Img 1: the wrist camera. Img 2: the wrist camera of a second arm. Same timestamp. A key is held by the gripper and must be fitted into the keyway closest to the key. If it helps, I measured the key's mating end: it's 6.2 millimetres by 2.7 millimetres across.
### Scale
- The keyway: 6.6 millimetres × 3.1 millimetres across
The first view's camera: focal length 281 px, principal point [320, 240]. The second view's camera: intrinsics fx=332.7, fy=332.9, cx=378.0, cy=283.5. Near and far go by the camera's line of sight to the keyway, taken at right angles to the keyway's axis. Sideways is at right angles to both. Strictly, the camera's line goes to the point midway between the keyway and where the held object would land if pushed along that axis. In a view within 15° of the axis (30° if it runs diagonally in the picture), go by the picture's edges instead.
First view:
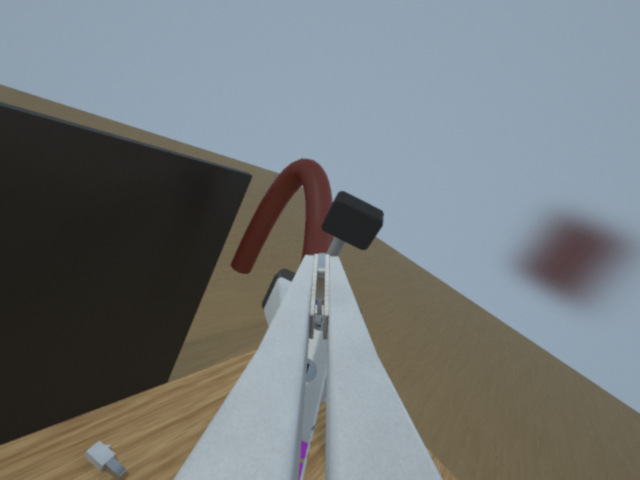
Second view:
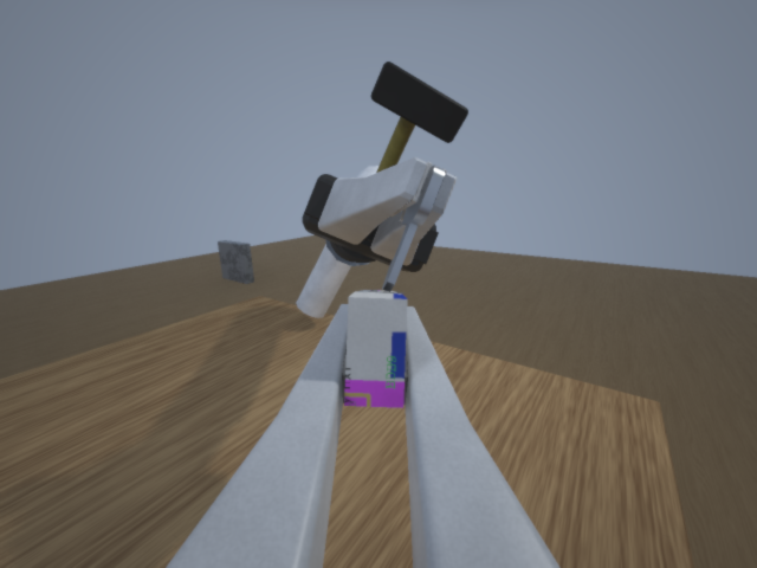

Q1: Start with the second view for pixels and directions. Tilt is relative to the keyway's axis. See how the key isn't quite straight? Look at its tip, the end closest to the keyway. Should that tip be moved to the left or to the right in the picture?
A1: Right
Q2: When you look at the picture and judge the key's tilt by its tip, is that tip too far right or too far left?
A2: The tip is too far left.
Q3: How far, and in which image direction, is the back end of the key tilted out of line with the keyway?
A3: 19° to the right
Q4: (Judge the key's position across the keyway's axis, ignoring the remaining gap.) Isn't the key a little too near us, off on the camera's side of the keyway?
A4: No
